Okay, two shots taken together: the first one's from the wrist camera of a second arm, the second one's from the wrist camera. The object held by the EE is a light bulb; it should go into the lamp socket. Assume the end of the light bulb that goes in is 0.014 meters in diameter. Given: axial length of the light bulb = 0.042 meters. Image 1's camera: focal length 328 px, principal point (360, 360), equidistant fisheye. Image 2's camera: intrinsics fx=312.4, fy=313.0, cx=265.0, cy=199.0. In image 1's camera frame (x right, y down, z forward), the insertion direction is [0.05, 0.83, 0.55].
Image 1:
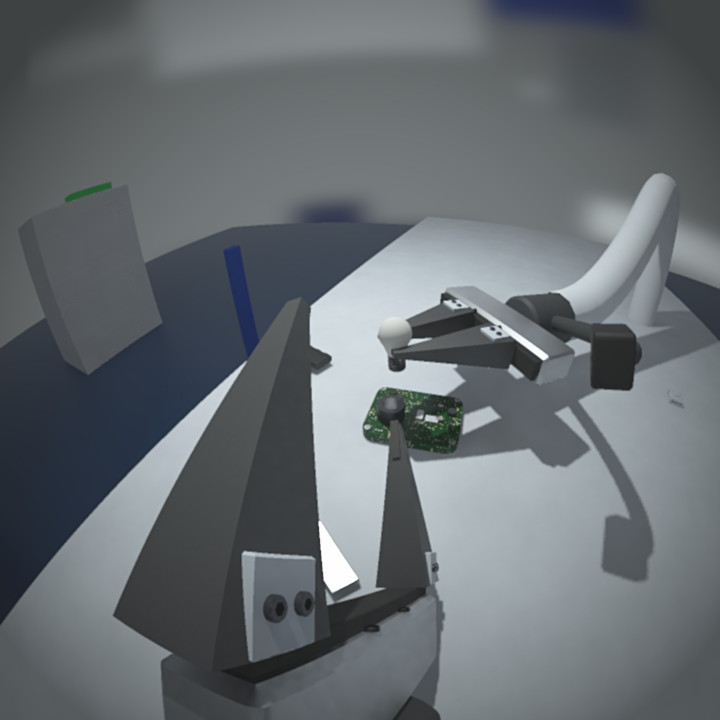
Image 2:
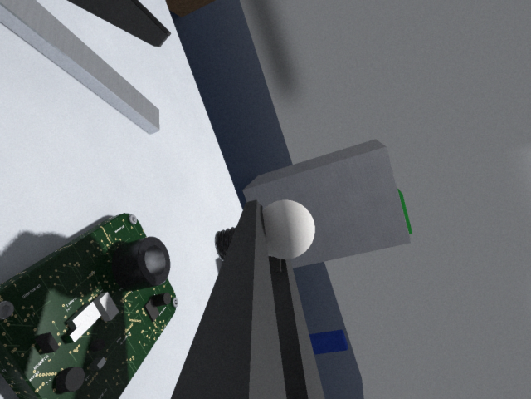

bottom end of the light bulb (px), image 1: (397, 367)
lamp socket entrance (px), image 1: (391, 403)
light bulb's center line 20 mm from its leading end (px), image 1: (395, 345)
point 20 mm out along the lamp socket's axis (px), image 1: (391, 384)
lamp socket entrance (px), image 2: (155, 260)
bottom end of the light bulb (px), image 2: (221, 246)
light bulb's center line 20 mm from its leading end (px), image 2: (263, 234)
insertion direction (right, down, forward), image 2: [-0.92, 0.26, 0.28]
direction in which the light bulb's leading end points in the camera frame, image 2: [-0.94, 0.27, 0.21]
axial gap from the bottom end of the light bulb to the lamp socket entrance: 37.7 mm
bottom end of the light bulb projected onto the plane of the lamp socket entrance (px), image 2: (150, 264)
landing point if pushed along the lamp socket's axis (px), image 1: (396, 404)
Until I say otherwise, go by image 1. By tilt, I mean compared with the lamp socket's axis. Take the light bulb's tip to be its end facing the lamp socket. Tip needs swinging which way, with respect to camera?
Away from the camera.
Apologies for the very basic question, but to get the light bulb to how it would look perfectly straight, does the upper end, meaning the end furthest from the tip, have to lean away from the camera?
No
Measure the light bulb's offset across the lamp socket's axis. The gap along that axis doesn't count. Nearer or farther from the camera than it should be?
nearer
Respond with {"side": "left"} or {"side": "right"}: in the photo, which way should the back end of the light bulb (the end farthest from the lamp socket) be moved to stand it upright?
{"side": "right"}
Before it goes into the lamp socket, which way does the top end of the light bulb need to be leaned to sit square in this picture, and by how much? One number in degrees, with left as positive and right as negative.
-4°
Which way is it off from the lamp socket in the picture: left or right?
Right
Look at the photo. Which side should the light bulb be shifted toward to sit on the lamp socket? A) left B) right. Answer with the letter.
A
